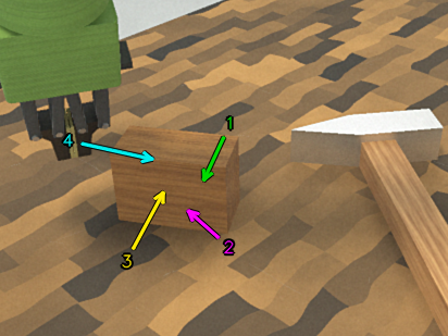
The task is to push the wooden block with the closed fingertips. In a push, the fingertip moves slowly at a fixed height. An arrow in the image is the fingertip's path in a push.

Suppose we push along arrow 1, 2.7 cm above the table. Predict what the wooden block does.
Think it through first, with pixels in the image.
The push goes from [223, 137] to [204, 179].
In the image, it goes mostly down.
The center of mass is at [177, 178].
The push's line passes right of the center of mass.
Pushing down, right of the center of mass, turns it clockwise.
Answer: It slides, and turns clockwise by about 50° (seen from above).
